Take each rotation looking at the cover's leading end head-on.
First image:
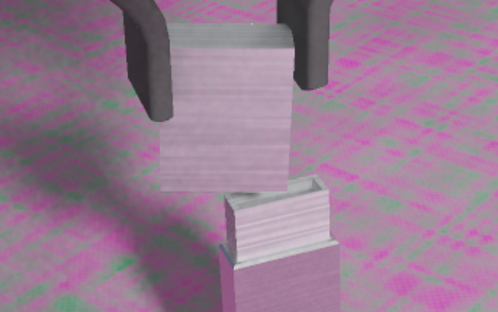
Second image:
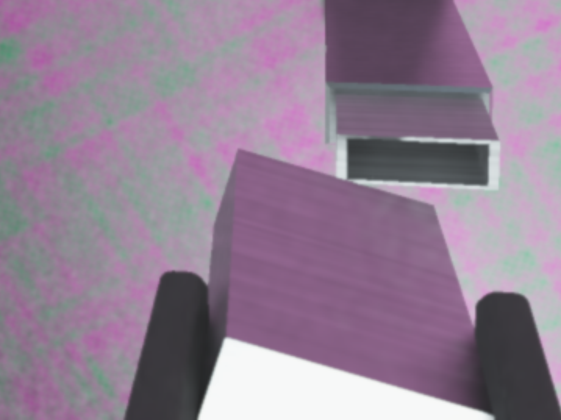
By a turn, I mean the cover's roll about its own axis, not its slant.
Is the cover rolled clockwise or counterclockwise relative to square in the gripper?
counterclockwise
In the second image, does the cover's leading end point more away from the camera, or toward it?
away
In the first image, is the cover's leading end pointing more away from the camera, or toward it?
away
